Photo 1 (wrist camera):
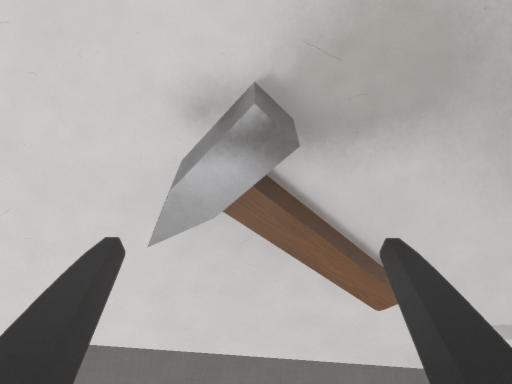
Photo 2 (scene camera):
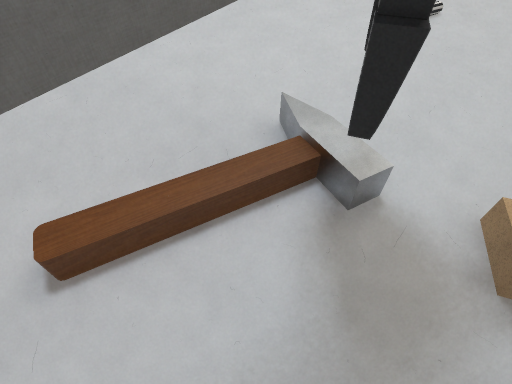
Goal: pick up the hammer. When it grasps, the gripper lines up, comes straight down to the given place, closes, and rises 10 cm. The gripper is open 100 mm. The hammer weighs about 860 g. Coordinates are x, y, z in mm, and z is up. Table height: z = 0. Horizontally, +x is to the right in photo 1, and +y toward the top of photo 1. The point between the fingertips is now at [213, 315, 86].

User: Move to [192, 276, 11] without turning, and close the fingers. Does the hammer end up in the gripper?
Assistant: No.

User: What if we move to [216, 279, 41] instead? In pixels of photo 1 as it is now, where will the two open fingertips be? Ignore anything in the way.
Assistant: [175, 226] and [344, 227]

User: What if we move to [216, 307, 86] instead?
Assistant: [137, 257] and [385, 258]
